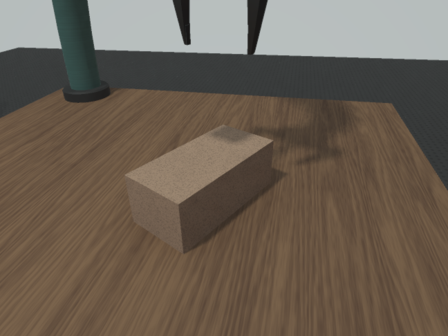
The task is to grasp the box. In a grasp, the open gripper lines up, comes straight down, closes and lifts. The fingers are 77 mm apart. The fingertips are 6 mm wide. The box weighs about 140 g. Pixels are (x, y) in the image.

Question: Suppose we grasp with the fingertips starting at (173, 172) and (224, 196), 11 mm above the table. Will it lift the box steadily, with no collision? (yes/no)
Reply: no
